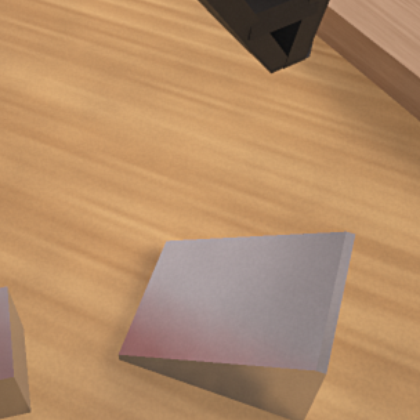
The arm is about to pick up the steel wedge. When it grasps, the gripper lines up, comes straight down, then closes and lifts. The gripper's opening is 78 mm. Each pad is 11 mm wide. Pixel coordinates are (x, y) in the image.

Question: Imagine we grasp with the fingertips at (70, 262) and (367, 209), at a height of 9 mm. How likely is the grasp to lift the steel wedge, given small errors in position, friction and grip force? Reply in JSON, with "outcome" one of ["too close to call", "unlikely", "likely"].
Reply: {"outcome": "unlikely"}
